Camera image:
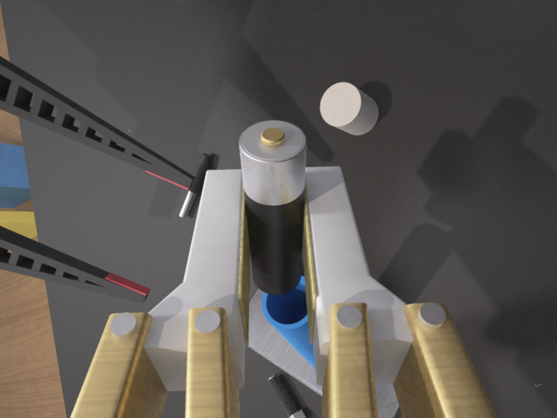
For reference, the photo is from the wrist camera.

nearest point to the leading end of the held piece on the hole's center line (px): [278, 287]

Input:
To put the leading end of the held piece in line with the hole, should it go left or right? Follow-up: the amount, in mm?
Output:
right, 0.5 mm

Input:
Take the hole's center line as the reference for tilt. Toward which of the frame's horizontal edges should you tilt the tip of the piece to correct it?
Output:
Toward the top edge

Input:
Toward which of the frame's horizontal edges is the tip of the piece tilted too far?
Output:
Toward the bottom edge
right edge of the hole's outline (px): [312, 298]
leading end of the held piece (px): [277, 274]
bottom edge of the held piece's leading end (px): [276, 295]

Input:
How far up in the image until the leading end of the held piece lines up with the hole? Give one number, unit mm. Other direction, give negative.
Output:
-4.0

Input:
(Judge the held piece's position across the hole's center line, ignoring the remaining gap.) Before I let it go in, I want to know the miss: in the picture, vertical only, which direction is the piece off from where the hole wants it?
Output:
Up
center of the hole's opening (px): [289, 300]
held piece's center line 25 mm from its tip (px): [275, 218]
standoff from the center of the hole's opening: 11.5 mm

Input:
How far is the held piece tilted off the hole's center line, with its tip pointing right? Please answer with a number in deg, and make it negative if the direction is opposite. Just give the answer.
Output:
-15

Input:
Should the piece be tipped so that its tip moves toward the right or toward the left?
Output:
Its tip should move toward the right.
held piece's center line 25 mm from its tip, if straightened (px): [248, 235]
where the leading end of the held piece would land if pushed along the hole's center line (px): [287, 288]
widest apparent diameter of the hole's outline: 48 px
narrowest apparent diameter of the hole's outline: 44 px
